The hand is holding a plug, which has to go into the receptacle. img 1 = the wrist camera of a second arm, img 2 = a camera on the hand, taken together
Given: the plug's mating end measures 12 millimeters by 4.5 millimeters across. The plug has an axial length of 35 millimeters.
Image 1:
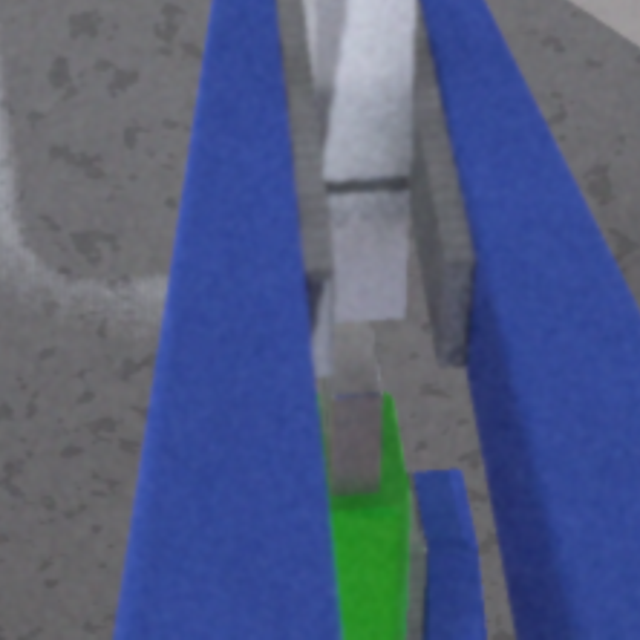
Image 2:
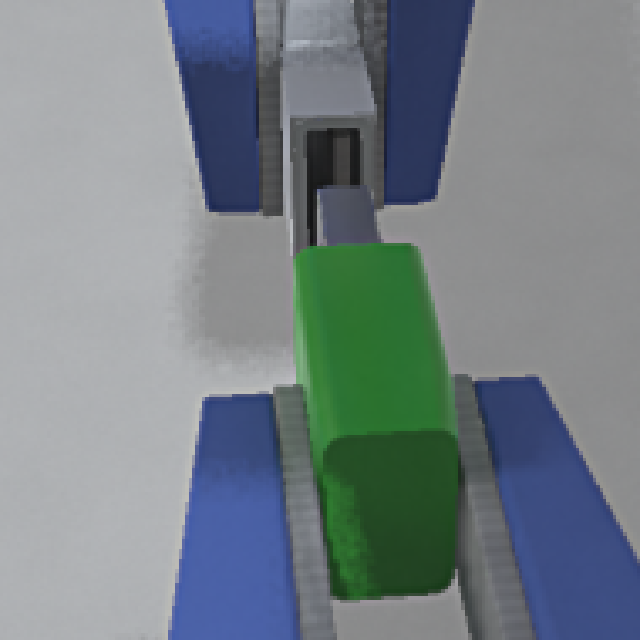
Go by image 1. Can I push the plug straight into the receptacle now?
Yes. It's lined up and straight, so guide it straight in.
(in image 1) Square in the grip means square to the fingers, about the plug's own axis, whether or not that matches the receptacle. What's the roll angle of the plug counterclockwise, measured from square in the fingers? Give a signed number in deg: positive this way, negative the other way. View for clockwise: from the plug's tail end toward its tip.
0
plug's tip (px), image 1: [350, 348]
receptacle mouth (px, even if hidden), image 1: [351, 263]
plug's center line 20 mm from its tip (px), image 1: [348, 510]
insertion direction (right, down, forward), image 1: [0.02, -0.88, -0.47]
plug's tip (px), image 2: [343, 248]
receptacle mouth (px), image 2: [334, 191]
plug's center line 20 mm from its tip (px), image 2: [368, 387]
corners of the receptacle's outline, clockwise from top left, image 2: [304, 129], [361, 127], [361, 249], [307, 252]
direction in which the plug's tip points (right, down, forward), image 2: [-0.13, -0.57, 0.81]
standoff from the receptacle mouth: 9.6 mm
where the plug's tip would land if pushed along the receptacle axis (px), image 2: [333, 191]
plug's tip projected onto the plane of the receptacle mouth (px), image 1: [351, 263]
